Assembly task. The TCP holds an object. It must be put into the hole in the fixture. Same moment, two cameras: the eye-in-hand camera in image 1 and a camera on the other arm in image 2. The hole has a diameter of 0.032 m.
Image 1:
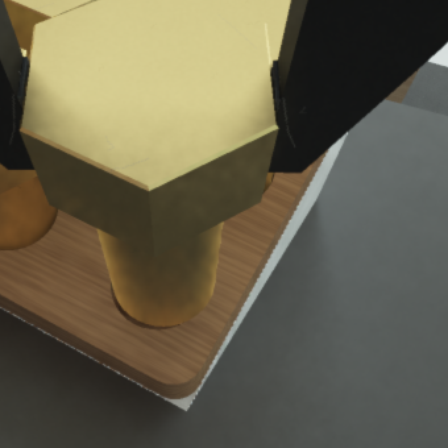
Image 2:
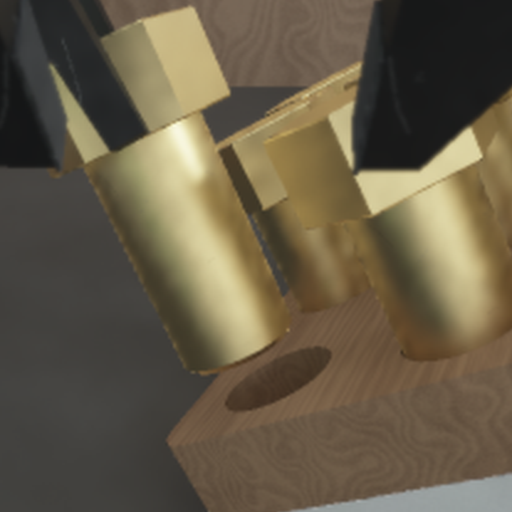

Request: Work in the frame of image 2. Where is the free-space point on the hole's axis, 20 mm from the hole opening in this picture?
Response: (243, 314)

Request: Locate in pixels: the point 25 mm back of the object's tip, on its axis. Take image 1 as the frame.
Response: (161, 239)

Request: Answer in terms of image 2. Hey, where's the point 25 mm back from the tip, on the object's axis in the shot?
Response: (200, 262)

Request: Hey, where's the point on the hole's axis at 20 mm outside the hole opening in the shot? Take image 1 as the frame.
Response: (154, 257)

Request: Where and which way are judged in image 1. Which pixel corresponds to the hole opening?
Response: (158, 284)

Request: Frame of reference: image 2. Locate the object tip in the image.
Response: (240, 347)

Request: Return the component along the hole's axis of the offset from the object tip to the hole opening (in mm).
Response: 13.0

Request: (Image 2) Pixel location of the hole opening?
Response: (277, 378)

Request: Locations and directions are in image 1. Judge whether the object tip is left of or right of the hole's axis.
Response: right

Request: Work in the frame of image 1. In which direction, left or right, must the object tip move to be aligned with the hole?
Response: left

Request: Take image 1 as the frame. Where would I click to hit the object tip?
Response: (164, 281)

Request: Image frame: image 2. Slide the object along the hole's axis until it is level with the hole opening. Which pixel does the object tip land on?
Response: (262, 388)

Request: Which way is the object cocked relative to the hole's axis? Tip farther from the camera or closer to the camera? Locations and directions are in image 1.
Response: closer

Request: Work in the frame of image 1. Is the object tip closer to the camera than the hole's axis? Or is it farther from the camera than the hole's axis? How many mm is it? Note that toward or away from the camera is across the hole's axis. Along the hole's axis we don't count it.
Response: 5.0 mm closer

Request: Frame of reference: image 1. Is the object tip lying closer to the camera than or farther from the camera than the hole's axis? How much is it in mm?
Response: 5.0 mm closer

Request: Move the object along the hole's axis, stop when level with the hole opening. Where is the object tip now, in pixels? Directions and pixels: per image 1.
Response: (165, 297)

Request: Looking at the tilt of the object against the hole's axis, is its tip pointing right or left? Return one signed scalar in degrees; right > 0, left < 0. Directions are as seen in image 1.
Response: -1

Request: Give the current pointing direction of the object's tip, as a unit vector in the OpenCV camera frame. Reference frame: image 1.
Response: [-0.01, 0.40, 0.91]

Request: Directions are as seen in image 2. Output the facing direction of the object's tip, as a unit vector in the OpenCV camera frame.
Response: [0.41, 0.86, 0.32]

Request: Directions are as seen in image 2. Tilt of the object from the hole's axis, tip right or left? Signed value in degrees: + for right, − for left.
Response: -3

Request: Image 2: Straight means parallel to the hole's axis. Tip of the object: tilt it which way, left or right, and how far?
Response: 3° to the right
